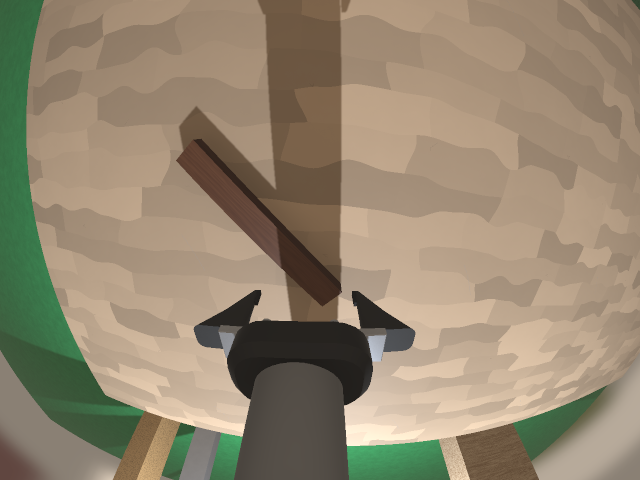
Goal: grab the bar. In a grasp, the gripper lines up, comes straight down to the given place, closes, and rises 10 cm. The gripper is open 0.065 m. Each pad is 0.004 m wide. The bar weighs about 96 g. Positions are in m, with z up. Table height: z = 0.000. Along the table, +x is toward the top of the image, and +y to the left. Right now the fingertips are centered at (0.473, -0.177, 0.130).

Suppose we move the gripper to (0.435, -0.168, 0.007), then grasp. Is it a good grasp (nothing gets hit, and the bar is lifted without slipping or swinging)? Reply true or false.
false
